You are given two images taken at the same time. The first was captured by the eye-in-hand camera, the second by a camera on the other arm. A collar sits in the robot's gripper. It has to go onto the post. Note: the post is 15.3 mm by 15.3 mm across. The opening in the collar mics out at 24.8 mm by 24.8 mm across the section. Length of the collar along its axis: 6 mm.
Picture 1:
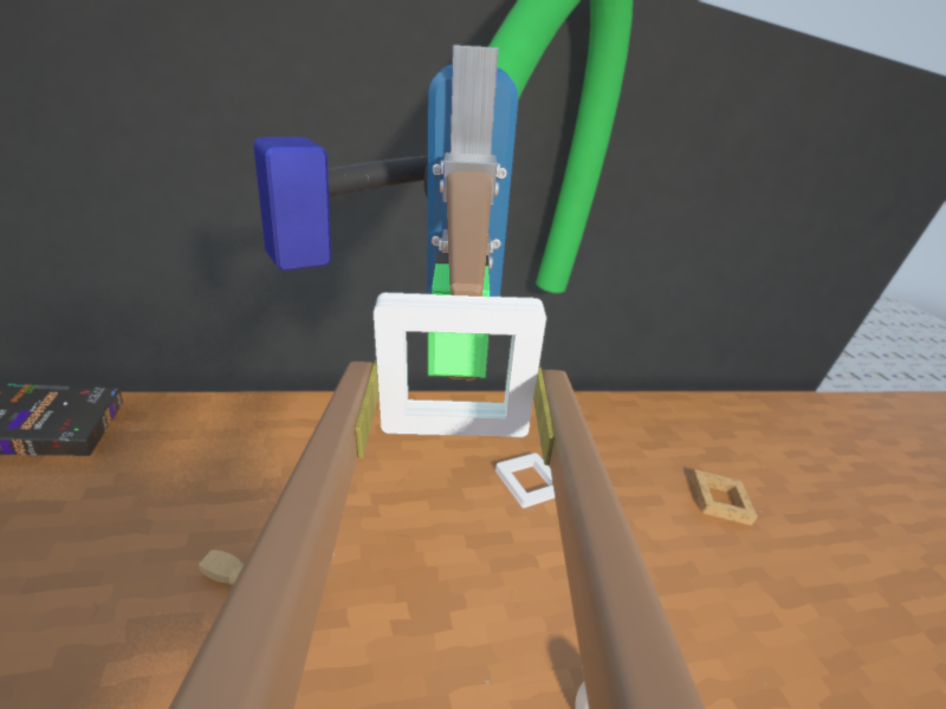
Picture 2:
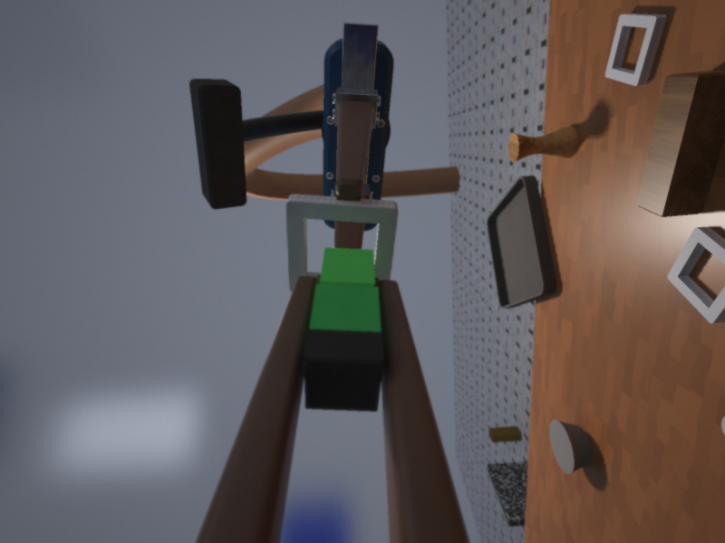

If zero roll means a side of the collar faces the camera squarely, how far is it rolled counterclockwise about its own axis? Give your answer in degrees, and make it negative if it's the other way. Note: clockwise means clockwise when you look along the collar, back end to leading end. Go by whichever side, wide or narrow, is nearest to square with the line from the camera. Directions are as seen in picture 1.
-1
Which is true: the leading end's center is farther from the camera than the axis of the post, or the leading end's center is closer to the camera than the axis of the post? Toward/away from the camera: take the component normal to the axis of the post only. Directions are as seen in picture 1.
Closer
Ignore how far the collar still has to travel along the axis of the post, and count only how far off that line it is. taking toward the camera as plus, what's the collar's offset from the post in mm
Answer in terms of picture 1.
+3.1 mm
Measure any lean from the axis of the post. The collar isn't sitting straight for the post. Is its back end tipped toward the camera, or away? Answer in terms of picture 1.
Away
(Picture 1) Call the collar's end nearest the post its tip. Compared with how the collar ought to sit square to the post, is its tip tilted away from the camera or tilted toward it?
Toward it
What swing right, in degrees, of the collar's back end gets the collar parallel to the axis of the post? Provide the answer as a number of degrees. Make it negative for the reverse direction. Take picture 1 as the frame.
-1
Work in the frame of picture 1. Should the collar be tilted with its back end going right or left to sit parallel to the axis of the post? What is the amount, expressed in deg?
Left, 1°
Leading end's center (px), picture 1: (457, 362)
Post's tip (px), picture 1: (457, 355)
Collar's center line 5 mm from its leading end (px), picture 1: (457, 374)
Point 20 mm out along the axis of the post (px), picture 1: (455, 404)
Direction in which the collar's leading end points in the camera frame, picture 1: [-0.01, -0.56, 0.83]
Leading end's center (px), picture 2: (339, 253)
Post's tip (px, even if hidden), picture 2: (348, 265)
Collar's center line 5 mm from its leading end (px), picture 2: (341, 246)
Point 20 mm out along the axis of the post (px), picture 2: (349, 236)
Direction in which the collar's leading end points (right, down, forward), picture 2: [-0.04, 0.52, -0.85]
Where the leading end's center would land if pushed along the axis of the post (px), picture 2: (338, 265)
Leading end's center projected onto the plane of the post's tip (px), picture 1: (458, 345)
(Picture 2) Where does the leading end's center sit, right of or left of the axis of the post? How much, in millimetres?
Left, 3.1 mm
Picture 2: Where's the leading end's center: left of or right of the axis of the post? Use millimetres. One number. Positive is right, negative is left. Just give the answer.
-3.1
